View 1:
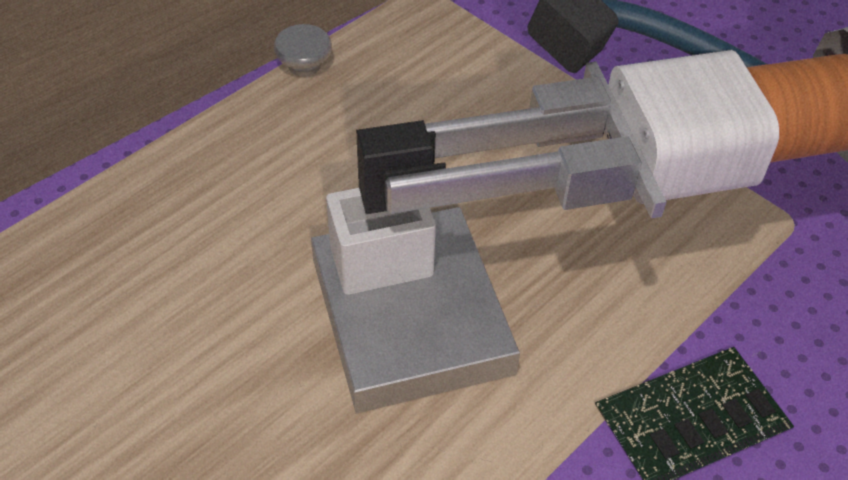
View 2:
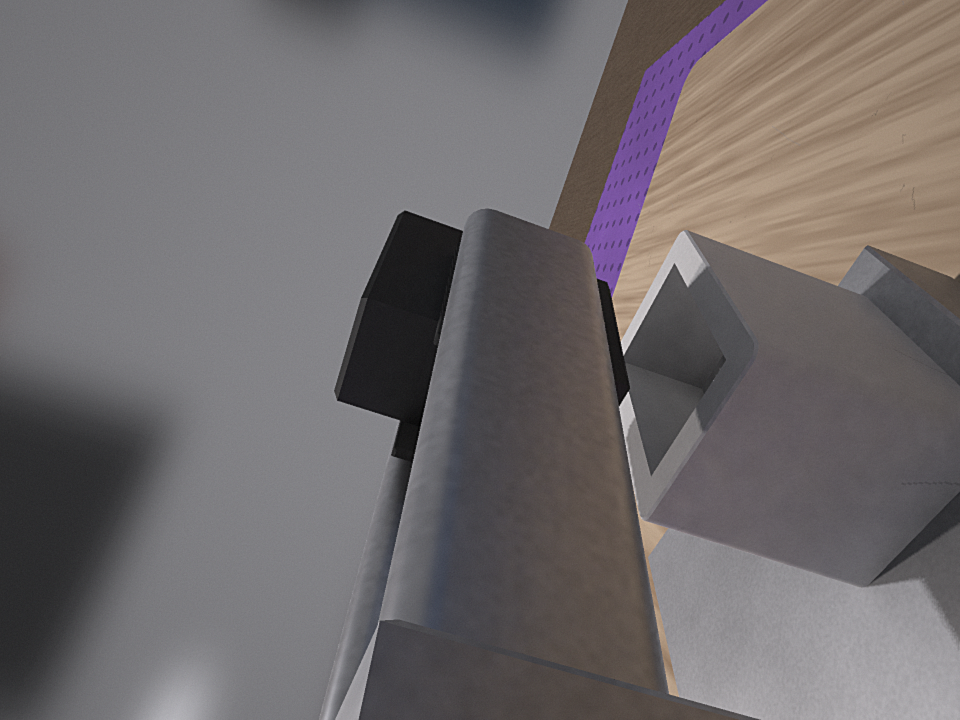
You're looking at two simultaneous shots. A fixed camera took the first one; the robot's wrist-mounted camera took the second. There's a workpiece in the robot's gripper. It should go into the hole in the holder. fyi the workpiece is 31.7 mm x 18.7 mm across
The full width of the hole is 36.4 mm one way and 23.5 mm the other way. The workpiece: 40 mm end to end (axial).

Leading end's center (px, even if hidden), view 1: (394, 196)
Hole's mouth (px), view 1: (380, 210)
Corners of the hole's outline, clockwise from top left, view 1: (339, 200), (409, 185), (422, 220), (350, 235)
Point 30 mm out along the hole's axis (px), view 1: (379, 168)
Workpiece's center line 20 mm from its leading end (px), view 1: (394, 168)
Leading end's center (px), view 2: (596, 373)
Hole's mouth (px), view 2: (663, 360)
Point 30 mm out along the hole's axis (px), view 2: (504, 305)
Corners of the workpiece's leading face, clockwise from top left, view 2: (610, 290), (630, 388), (581, 468), (572, 362)
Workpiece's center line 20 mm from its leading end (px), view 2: (485, 335)
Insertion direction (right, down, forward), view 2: [0.94, 0.31, 0.12]
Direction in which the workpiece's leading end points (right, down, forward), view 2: [0.94, 0.31, 0.12]
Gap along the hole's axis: 12 mm
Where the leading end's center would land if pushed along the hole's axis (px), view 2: (661, 395)
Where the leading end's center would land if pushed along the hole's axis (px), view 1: (394, 212)
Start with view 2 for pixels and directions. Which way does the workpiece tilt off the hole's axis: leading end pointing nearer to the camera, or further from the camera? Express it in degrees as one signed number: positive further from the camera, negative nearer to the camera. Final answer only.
0
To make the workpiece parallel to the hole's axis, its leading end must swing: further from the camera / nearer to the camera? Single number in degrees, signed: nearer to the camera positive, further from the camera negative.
0
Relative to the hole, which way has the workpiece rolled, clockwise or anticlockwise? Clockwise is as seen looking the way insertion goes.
Clockwise
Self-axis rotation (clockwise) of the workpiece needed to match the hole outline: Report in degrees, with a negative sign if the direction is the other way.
-3
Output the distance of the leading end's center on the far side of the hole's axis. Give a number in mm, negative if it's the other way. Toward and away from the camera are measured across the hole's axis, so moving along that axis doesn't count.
-4
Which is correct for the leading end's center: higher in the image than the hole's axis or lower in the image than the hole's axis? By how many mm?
6 mm lower
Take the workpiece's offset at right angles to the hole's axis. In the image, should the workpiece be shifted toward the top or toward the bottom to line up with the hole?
Toward the top
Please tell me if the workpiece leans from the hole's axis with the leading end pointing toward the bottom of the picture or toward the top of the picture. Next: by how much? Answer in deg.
0°
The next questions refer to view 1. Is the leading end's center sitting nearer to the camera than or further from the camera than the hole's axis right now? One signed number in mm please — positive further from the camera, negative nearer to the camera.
-2
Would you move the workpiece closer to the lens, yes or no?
No
